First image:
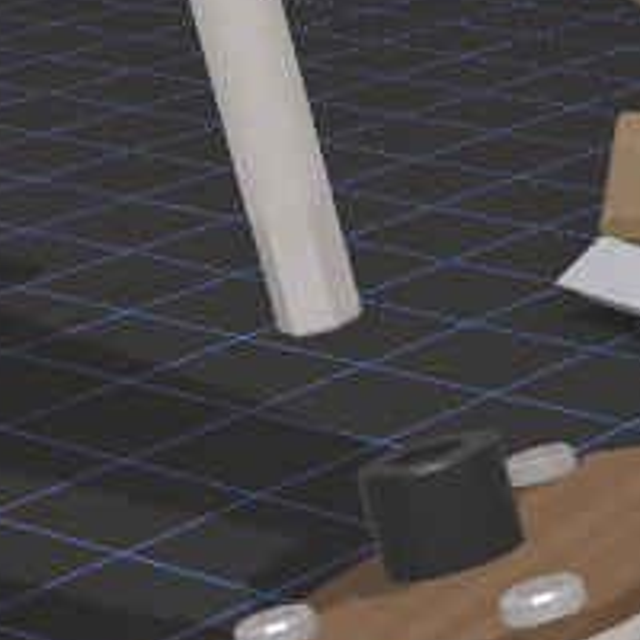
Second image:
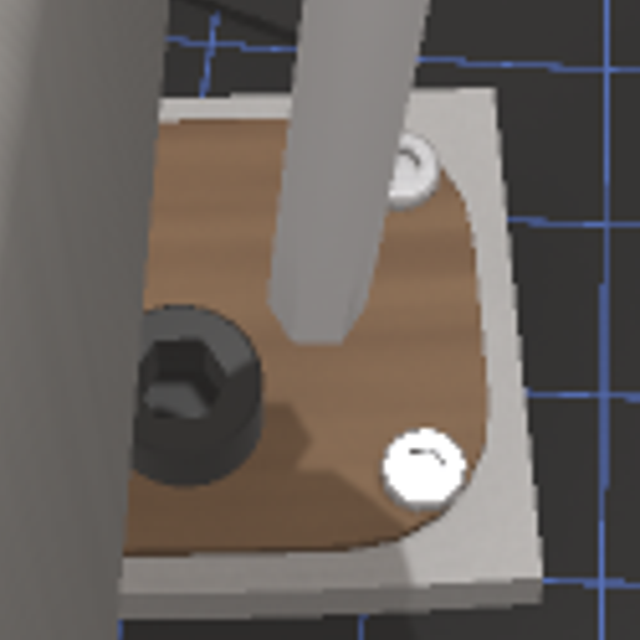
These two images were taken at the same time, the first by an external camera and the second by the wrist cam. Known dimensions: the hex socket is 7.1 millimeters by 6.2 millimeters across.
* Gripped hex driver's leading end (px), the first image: (321, 325)
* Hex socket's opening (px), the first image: (427, 452)
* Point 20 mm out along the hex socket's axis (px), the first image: (364, 222)
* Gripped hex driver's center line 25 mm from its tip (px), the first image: (241, 22)
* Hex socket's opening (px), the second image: (180, 378)
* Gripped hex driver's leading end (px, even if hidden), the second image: (316, 306)
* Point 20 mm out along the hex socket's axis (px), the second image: (170, 288)
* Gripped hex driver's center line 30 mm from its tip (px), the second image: (347, 117)
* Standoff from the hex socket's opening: 13.9 mm
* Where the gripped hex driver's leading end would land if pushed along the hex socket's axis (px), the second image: (314, 367)
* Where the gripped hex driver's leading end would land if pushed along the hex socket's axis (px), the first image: (367, 490)
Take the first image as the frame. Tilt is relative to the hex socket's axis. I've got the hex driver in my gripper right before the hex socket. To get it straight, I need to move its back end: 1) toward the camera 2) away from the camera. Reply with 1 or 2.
2
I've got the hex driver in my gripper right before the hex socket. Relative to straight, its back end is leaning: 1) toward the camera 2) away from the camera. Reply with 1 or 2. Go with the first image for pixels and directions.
1
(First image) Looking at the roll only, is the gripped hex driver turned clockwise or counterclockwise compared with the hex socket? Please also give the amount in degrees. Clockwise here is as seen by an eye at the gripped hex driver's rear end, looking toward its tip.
Clockwise, 4°
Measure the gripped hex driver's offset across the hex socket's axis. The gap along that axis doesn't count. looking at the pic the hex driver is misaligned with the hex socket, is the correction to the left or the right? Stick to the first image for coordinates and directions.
to the right
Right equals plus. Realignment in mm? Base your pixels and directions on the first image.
5.4 mm
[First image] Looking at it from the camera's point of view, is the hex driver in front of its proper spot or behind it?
front
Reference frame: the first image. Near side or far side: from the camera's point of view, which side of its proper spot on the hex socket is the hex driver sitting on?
Near side
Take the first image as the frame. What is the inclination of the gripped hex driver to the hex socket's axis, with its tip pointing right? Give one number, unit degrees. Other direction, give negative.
-1
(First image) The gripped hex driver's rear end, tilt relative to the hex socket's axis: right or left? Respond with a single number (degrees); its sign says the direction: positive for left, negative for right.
-1
